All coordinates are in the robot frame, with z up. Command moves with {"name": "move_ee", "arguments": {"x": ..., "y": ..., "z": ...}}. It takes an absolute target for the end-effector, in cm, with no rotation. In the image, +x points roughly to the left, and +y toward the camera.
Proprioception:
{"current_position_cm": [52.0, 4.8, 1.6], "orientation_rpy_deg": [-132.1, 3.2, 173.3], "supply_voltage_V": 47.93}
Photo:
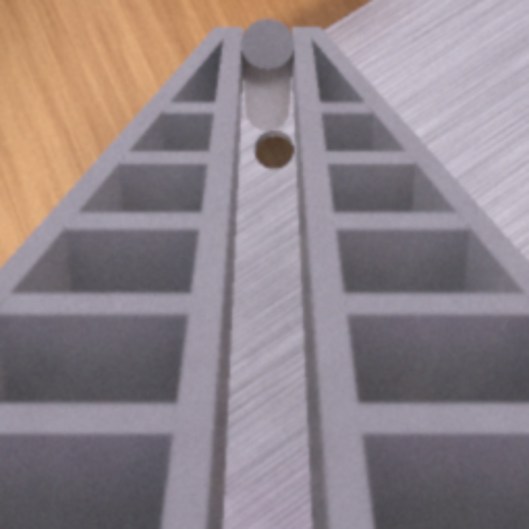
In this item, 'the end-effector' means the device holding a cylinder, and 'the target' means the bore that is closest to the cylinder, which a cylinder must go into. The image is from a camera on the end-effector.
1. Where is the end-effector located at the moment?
[52.0, 4.8, 1.6]

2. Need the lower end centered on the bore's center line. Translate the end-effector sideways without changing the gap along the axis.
{"name": "move_ee", "arguments": {"x": 52.0, "y": 4.8, "z": 1.6}}
